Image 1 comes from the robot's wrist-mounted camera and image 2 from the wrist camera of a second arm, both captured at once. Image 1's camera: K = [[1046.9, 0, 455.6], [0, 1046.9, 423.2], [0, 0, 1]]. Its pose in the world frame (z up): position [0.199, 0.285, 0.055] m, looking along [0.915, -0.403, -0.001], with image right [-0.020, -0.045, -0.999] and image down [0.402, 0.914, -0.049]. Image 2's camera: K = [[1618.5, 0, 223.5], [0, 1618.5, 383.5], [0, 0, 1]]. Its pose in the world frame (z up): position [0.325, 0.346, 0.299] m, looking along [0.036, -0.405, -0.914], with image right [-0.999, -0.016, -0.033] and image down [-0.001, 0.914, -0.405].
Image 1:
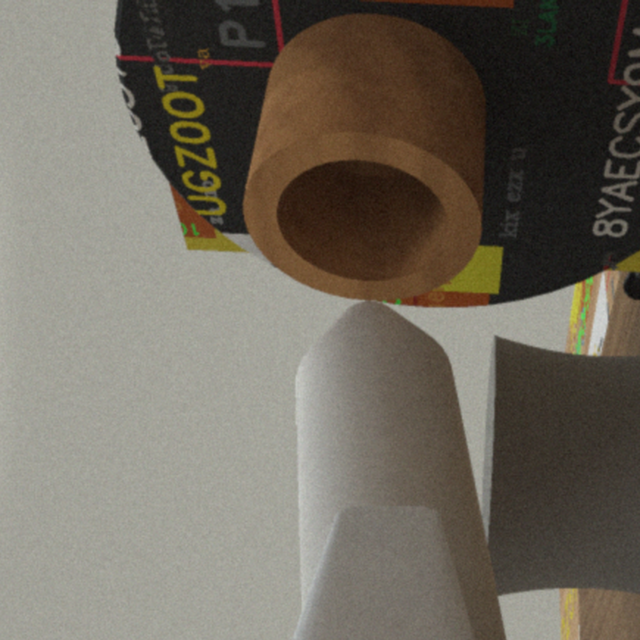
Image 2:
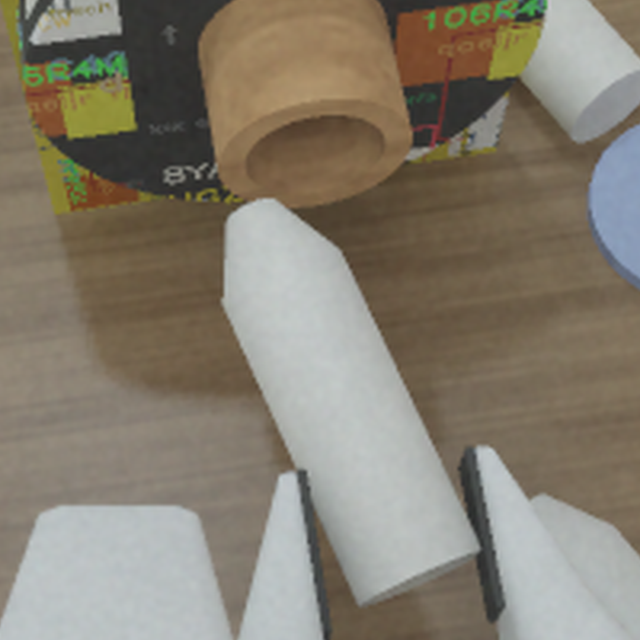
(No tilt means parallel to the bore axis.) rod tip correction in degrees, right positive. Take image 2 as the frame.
13.9

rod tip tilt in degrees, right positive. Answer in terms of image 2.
-13.9

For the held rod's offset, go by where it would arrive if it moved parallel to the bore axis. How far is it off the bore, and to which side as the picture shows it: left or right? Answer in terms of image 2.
12.0 mm to the left

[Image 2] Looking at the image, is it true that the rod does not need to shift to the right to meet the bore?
No

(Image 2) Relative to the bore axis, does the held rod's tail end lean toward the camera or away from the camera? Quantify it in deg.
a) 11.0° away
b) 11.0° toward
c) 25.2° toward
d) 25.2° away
a

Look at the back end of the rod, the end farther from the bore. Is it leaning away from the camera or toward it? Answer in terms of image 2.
Away

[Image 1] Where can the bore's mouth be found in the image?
(362, 224)

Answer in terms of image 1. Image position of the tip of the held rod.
(368, 326)

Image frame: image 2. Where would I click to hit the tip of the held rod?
(251, 212)

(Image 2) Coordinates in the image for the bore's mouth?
(315, 155)

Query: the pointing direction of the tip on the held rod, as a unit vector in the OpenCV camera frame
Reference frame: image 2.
[-0.40, -0.89, 0.23]

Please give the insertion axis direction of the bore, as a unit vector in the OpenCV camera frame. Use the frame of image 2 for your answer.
[-0.14, -0.90, 0.41]

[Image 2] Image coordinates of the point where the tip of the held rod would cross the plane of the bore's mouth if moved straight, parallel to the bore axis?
(243, 169)

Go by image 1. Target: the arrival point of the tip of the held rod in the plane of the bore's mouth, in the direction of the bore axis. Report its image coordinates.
(373, 282)

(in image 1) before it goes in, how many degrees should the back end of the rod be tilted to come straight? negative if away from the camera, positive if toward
-16.1°

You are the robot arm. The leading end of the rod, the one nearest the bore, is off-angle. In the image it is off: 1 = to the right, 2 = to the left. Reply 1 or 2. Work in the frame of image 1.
2

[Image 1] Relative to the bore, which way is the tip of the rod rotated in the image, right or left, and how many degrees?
Left, 7.4 degrees
